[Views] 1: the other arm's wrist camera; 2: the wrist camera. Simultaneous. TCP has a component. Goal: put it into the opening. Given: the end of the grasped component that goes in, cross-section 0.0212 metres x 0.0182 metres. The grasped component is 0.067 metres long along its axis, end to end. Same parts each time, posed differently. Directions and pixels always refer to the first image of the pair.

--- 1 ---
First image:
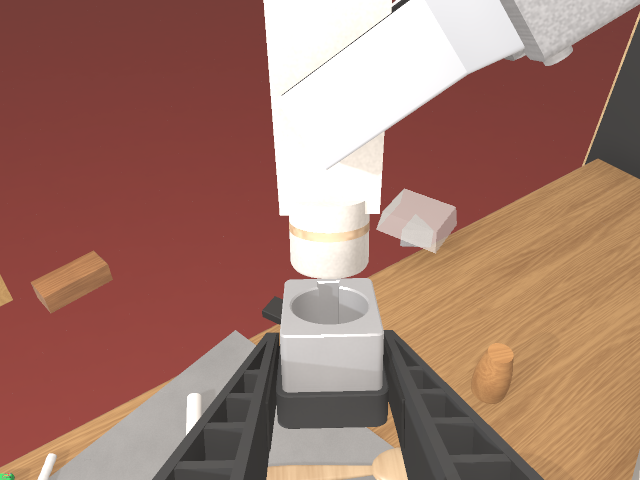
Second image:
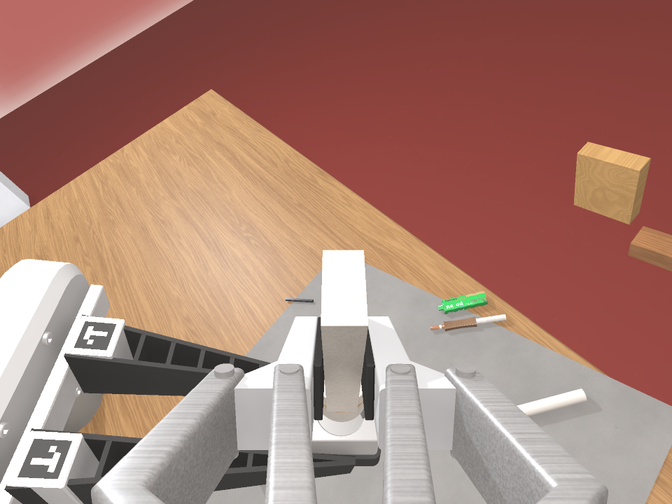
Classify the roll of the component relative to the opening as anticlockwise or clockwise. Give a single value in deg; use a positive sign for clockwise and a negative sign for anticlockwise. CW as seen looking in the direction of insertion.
0

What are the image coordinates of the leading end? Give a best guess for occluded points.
x=329, y=263

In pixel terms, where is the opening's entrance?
x=330, y=303

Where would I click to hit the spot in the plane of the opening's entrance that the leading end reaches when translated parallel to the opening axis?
x=330, y=303

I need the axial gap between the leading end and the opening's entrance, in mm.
10.8 mm

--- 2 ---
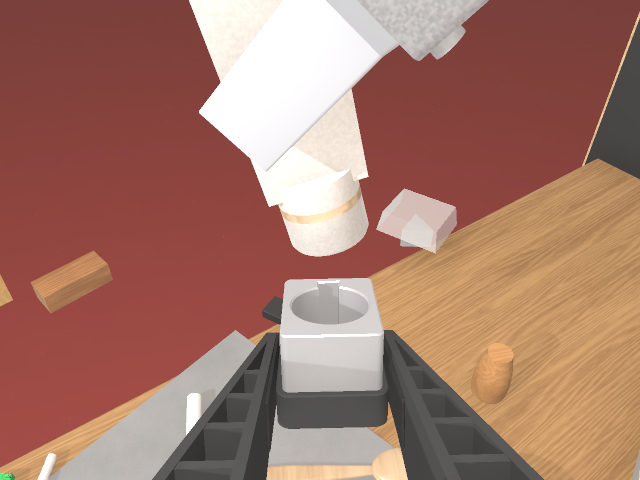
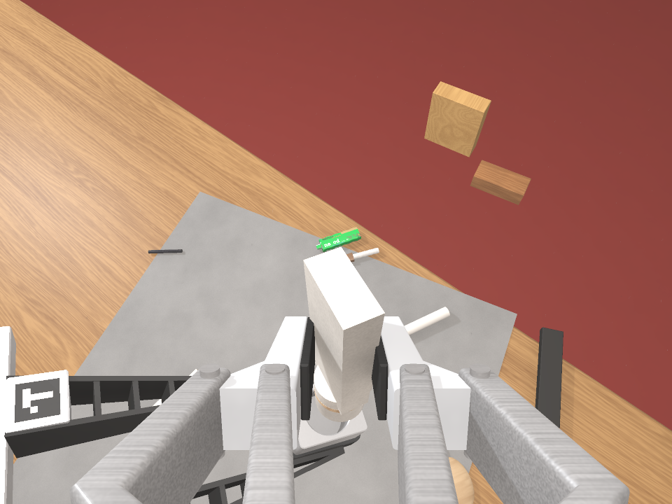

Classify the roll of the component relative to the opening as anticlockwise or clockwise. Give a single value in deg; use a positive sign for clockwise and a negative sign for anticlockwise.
-7

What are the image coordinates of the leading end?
x=330, y=233

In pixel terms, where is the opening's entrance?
x=330, y=303

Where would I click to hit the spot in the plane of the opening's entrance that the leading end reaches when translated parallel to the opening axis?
x=330, y=303

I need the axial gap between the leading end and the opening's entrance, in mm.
18.2 mm

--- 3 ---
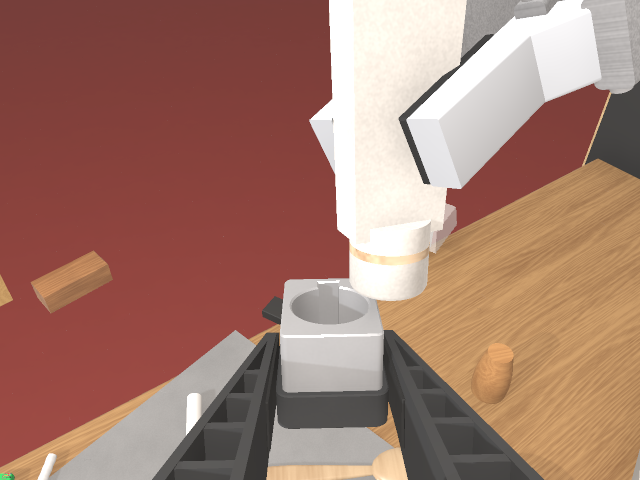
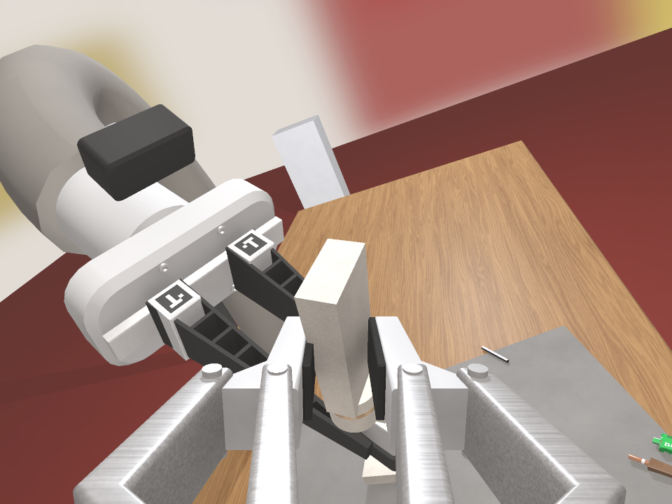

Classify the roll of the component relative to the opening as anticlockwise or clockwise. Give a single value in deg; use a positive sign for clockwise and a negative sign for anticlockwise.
-21

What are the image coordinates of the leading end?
x=387, y=283

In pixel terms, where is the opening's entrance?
x=330, y=303

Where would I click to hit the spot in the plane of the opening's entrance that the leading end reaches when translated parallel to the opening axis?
x=387, y=303

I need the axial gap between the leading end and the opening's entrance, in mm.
5.4 mm

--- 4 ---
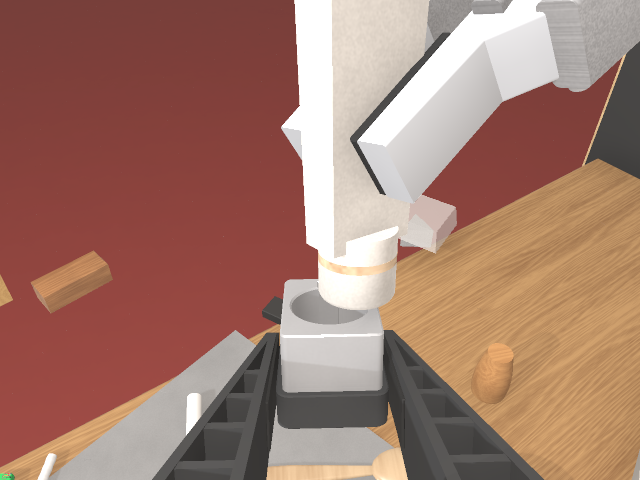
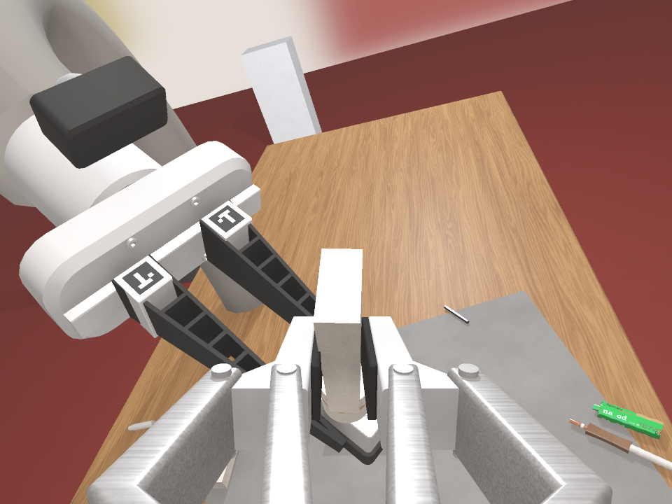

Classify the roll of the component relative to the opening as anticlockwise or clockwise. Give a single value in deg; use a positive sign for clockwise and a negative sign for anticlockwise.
-36

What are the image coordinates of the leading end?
x=356, y=291

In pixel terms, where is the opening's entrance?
x=330, y=303

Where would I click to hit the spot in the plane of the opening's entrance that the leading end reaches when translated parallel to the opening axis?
x=356, y=304

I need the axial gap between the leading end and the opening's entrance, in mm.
3.3 mm
